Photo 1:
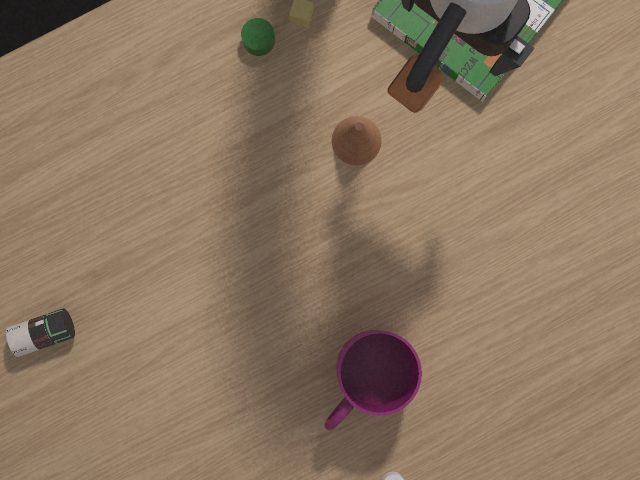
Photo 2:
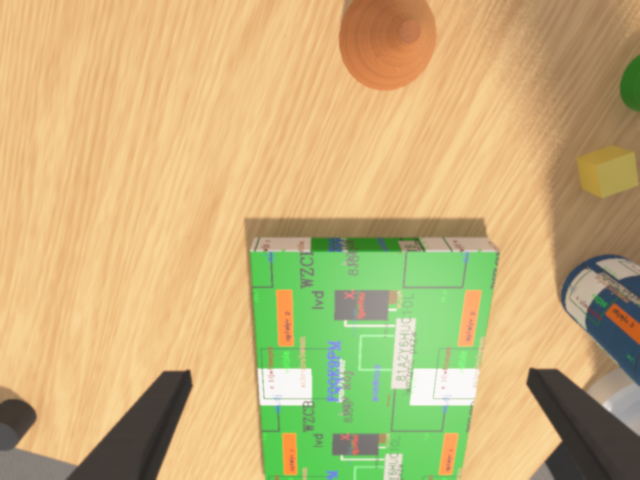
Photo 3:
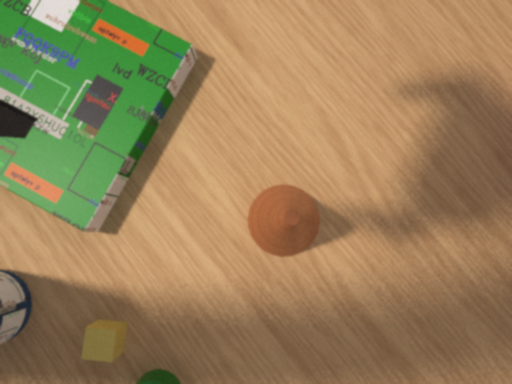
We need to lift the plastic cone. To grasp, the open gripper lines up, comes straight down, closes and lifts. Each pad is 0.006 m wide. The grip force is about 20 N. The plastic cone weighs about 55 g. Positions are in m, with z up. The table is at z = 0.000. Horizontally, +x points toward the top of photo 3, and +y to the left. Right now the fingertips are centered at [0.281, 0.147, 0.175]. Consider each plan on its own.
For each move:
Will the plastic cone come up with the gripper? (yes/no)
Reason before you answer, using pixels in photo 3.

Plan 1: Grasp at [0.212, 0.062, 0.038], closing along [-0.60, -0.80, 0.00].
Open fingertips: [262, 182] and [373, 265]
Their height above the table: 0.038 m
Way in: clear.
The fingers overlap it by 0.022 m from their tips.
They meet a corner or a slope.
That's too steep for friction to hold.
Answer: no

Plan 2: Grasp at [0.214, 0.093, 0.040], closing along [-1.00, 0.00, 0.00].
Open fingertips: [269, 153] and [270, 291]
Their height above the table: 0.040 m
Way in: clear.
The fingers overlap it by 0.013 m from their tips.
They meet a corner or a slope.
That's too steep for friction to hold.
Answer: no

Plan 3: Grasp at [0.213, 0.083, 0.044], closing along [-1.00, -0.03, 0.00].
Open fingertips: [283, 153] and [287, 293]
Their height above the table: 0.044 m
Way in: clear.
The fingers overlap it by 0.022 m from their tips.
Width at the pads: 0.023 m
Once gripped, the pads press on it about 20° from head-on.
Weight: about 55 g
Center of mass: [285, 219], 0.002 m horizontally from the middle of where it's gripped
The pads can hold that.
Answer: yes

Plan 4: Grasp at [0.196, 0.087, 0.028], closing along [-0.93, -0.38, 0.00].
Open fingertips: [252, 186] and [303, 309]
Their height above the table: 0.028 m
Way in: clear.
The fingers overlap it by 0.021 m from their tips.
They only catch its edge, so the first finger pushes it aside.
Answer: no

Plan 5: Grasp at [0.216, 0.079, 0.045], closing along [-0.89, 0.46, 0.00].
Open fingertips: [260, 280] and [324, 156]
Their height above the table: 0.045 m
Way in: clear.
The fingers overlap it by 0.021 m from their tips.
Width at the pads: 0.022 m
Once gripped, the pads press on it about 20° from head-on.
Weight: about 55 g
Center of mass: [285, 219], 0.002 m horizontally from the middle of where it's gripped
The pads can hold that.
Answer: yes

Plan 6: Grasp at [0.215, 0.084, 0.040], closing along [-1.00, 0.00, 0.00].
Open fingertips: [283, 151] and [284, 289]
Their height above the table: 0.040 m
Way in: clear.
The fingers overlap it by 0.026 m from their tips.
Width at the pads: 0.026 m
Once gripped, the pads press on it about 20° from head-on.
Weight: about 55 g
Center of mass: [285, 219], 0.003 m horizontally from the middle of where it's gripped
The pads can hold that.
Answer: yes
